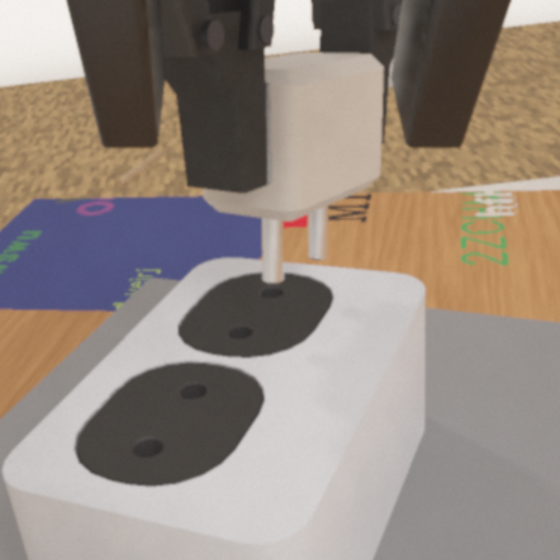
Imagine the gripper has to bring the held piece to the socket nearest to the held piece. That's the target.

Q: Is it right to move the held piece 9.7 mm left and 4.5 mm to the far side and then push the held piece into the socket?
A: Not yet. Tilt the held piece's upper end 4 deg left and 8 deg to the near side, pivoting on its lower end. Twist it 10 deg counterclockwise, as seen from its upper end. Then make that move, and push it straight in.
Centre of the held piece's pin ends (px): (296, 269)
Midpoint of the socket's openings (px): (256, 311)
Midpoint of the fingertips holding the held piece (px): (295, 162)
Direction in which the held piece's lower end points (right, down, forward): [0.03, 0.93, 0.36]
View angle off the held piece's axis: 72 deg
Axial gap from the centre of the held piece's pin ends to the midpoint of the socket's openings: 11.9 mm
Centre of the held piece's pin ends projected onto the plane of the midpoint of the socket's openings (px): (300, 316)
